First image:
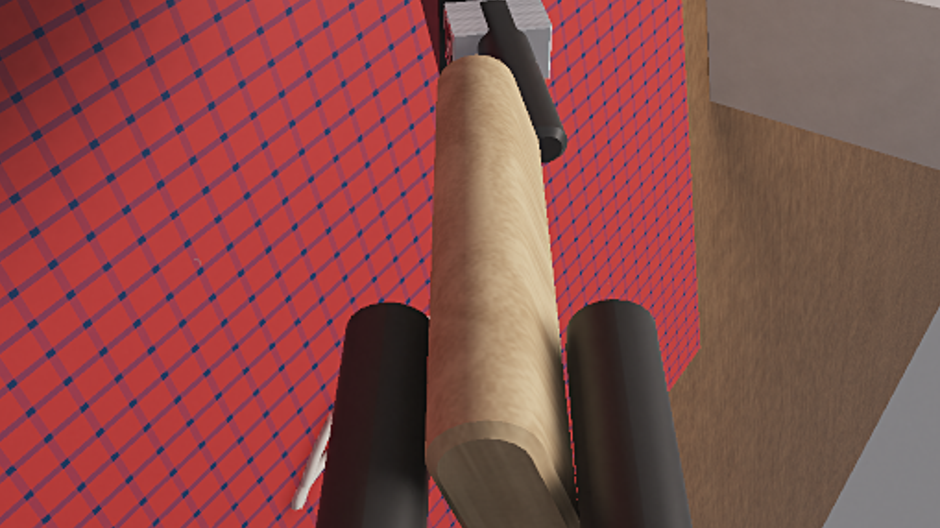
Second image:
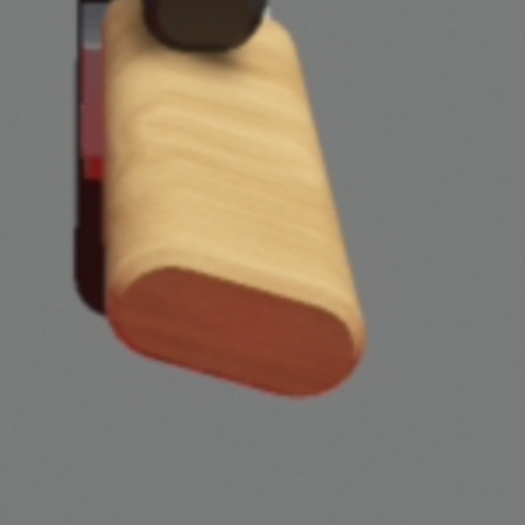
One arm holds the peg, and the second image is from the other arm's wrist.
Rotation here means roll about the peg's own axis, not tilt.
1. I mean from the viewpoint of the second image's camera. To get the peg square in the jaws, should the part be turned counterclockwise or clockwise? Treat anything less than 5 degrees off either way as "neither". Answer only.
Counterclockwise
